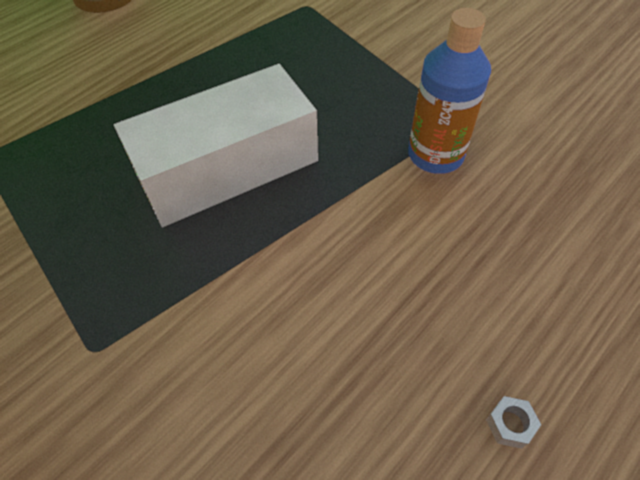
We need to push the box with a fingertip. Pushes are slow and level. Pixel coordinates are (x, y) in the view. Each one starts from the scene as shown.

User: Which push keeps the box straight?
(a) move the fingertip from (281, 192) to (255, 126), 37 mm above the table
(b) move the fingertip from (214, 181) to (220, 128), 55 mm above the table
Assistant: (b)
